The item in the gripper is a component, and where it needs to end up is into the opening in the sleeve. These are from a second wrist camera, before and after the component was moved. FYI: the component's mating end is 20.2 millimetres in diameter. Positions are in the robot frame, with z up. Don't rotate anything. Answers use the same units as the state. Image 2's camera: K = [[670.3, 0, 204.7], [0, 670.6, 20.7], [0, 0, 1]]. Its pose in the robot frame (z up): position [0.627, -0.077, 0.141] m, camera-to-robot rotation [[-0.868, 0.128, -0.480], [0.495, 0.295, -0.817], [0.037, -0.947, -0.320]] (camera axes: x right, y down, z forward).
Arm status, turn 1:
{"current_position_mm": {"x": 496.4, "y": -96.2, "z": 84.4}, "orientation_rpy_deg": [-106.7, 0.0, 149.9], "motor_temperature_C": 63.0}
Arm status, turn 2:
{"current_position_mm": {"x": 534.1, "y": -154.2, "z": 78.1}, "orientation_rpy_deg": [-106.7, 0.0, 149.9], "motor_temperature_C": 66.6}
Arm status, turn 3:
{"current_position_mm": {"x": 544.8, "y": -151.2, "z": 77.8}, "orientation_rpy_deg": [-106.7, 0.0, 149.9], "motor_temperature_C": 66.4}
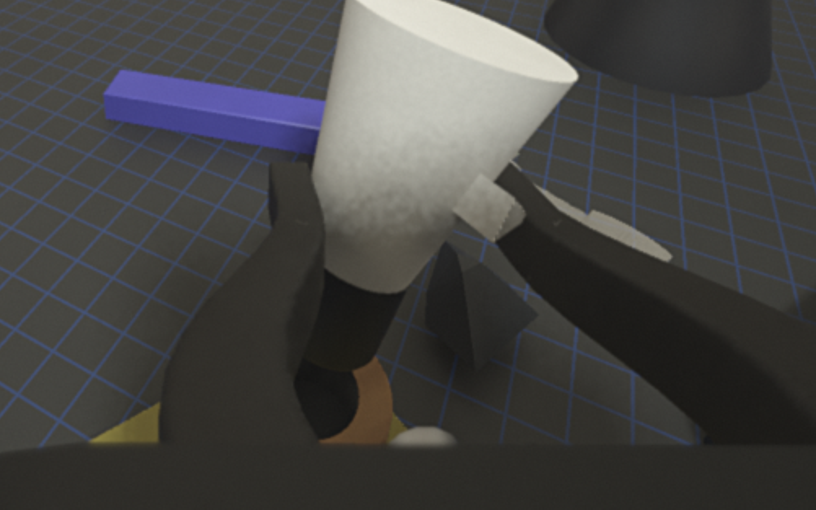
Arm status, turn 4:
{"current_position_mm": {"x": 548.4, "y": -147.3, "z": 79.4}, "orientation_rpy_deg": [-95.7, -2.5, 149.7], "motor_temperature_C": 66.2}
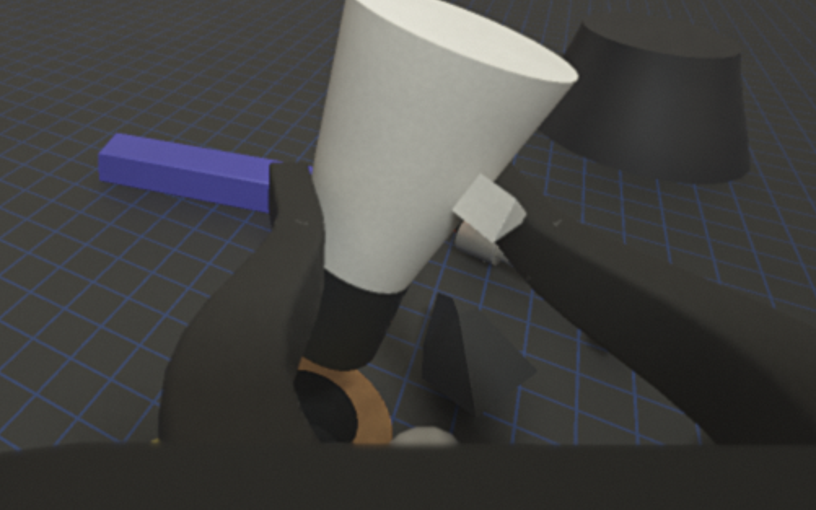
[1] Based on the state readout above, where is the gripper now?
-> {"x": 548.4, "y": -147.3, "z": 79.4}
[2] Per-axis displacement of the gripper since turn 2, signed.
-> {"x": 14.3, "y": 6.9, "z": 1.3}
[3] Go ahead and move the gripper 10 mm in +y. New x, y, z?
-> {"x": 548.4, "y": -137.3, "z": 79.4}
